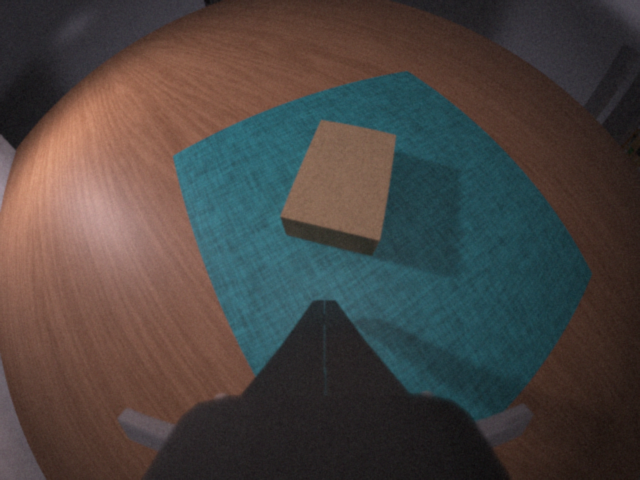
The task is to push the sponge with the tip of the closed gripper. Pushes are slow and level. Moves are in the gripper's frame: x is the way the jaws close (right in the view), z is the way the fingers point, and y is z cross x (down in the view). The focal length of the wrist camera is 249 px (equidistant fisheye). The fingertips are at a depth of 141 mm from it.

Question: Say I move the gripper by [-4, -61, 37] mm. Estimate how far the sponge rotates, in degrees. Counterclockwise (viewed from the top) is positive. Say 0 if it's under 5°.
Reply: -11
